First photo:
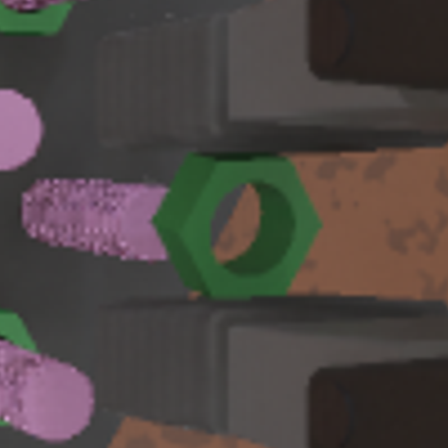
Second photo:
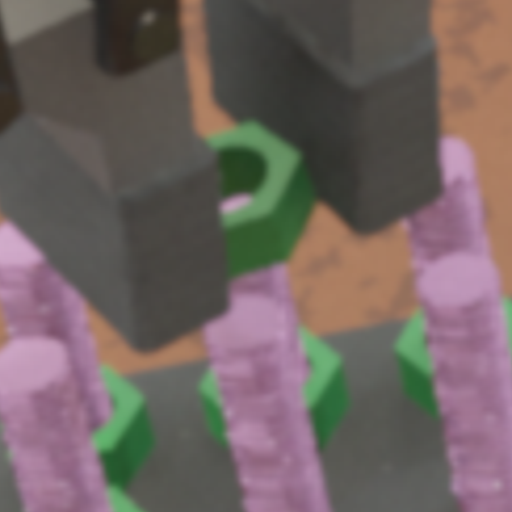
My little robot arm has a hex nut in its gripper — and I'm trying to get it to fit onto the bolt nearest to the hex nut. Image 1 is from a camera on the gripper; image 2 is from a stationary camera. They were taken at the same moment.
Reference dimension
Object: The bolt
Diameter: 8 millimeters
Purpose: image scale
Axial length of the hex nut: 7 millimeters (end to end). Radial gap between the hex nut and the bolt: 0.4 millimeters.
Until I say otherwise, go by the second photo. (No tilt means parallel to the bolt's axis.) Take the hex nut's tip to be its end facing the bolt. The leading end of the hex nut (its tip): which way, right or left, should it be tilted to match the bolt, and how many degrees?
Left, 6°

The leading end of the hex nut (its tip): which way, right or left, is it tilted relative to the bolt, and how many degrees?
Right, 6°

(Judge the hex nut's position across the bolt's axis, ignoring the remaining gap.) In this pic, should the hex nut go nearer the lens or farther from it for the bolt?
Farther

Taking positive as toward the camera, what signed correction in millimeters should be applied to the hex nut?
-0.8 mm

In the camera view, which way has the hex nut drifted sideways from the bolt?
To the right

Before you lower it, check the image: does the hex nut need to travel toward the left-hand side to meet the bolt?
Yes

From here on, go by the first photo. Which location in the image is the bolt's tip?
(155, 223)

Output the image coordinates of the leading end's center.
(220, 217)

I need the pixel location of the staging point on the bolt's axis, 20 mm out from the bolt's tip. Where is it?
(246, 235)

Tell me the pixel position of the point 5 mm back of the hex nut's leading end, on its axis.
(244, 226)

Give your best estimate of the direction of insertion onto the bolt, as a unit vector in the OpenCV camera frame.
[-0.48, -0.05, 0.88]

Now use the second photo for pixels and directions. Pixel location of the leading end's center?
(242, 230)

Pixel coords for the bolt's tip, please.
(244, 321)

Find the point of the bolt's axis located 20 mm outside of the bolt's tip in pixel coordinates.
(205, 159)

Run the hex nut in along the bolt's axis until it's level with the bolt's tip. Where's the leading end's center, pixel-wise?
(263, 322)

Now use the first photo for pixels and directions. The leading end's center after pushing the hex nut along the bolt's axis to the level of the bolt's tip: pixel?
(169, 211)
